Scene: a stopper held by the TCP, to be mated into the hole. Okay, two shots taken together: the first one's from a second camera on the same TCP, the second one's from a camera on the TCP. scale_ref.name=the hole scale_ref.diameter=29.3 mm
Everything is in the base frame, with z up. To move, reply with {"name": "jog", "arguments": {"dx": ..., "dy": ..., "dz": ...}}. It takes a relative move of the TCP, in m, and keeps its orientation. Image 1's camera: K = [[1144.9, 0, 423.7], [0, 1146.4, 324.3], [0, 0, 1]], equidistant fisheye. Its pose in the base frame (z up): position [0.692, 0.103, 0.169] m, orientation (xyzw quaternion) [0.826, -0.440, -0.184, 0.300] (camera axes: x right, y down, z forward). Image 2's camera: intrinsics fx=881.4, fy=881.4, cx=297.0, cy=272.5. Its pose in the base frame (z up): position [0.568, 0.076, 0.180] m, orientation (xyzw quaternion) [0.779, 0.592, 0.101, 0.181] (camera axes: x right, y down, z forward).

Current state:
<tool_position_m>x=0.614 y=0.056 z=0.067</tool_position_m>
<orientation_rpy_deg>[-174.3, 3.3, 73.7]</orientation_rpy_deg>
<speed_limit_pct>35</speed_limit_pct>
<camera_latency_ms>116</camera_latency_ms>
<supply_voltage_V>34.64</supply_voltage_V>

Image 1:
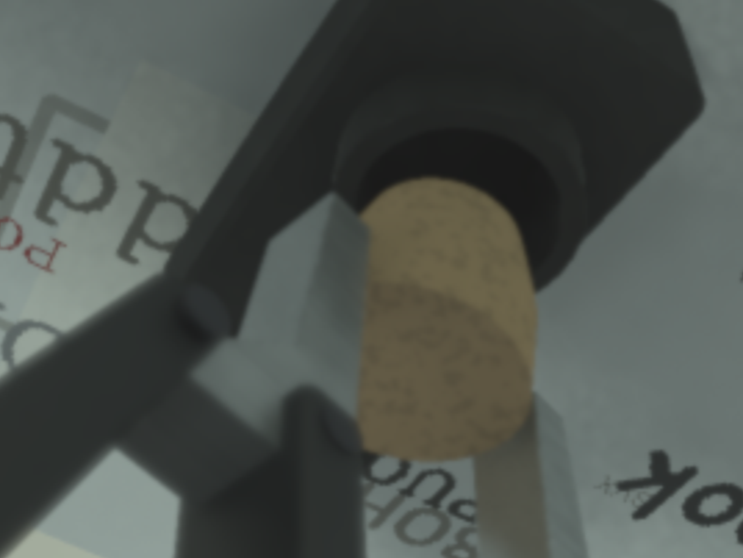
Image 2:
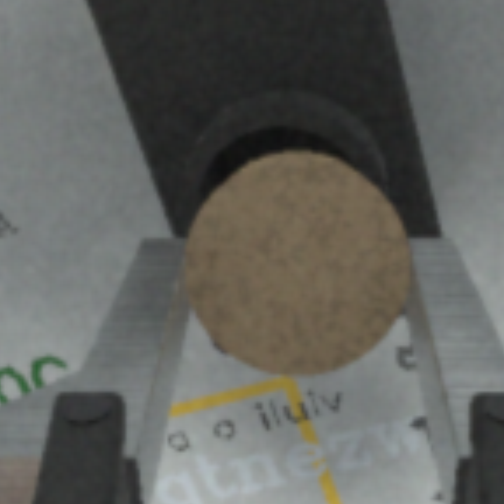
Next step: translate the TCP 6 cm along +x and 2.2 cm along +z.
{"name": "jog", "arguments": {"dx": 0.060, "dy": 0.000, "dz": 0.022}}
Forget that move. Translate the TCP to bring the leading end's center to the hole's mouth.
{"name": "jog", "arguments": {"dx": -0.001, "dy": -0.003, "dz": -0.009}}
